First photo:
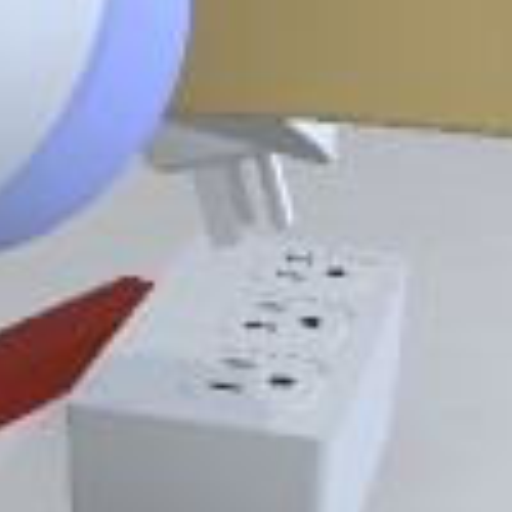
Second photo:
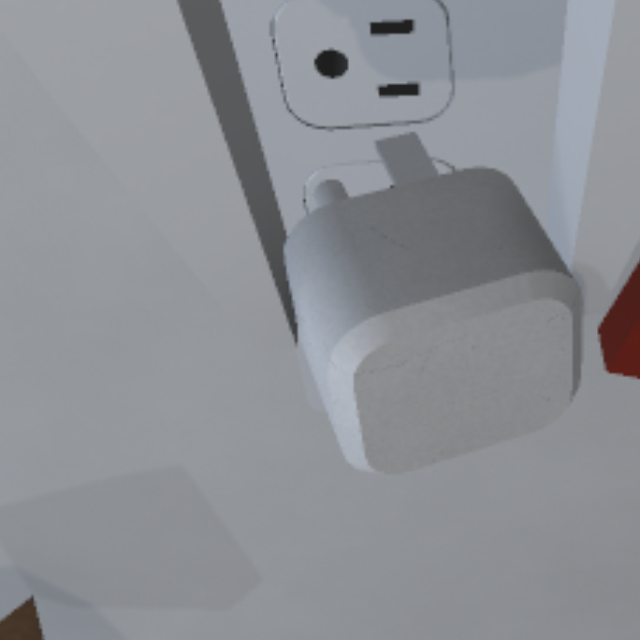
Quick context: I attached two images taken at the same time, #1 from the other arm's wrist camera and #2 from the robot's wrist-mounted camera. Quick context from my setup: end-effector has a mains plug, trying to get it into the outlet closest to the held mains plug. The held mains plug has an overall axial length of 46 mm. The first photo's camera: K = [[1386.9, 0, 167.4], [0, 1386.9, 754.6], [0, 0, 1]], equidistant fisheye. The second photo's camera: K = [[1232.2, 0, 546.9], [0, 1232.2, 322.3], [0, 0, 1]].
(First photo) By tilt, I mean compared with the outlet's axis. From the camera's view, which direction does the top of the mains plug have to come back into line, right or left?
Right
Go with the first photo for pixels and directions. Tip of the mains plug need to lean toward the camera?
No
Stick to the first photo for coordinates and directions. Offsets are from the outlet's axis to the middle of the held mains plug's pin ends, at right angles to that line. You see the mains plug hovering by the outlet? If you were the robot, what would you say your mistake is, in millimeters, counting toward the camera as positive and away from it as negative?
+2 mm
